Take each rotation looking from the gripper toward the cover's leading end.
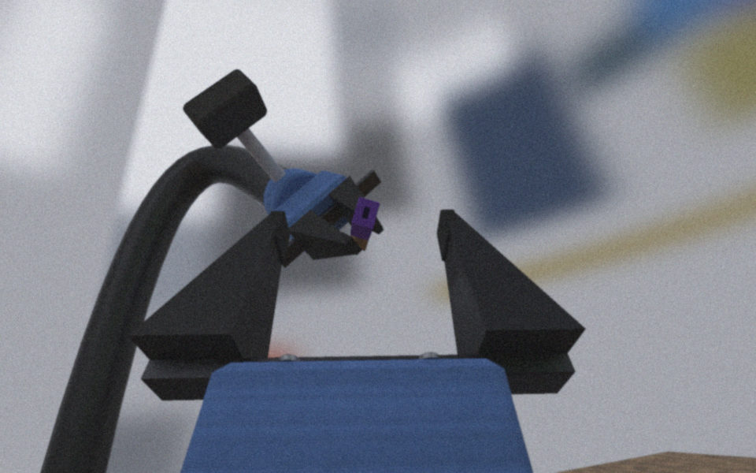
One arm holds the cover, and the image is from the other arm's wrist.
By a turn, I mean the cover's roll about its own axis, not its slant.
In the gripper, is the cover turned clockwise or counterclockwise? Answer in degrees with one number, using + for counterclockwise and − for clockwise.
-30

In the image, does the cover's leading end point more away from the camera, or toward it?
toward
